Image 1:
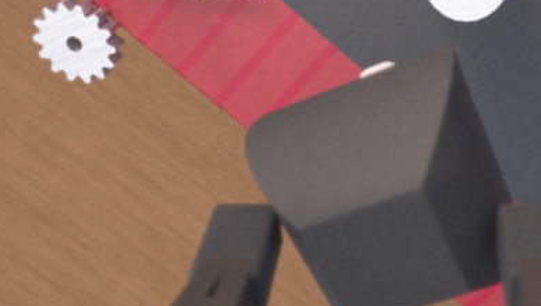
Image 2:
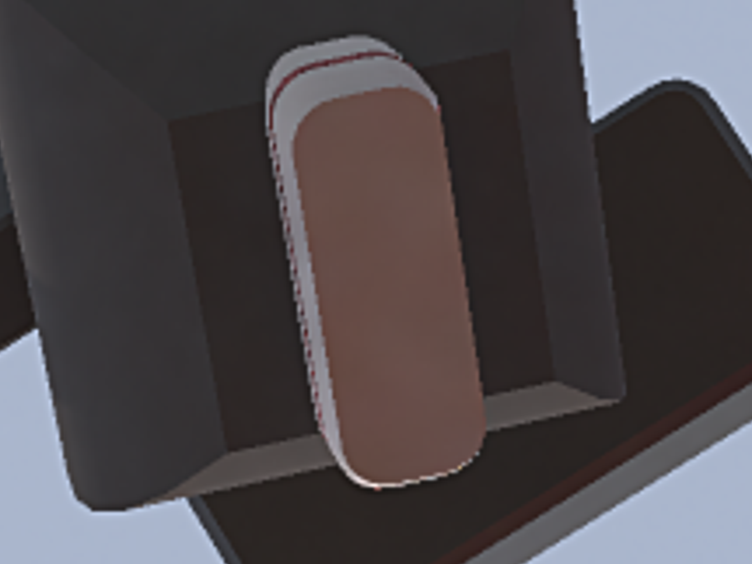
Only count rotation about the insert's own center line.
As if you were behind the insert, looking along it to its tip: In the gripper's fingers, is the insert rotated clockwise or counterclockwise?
counterclockwise

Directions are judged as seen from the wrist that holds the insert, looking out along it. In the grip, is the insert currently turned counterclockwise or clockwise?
counterclockwise

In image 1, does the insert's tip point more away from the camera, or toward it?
away

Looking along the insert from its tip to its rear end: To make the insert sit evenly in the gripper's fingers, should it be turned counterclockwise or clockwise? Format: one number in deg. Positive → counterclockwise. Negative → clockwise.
22
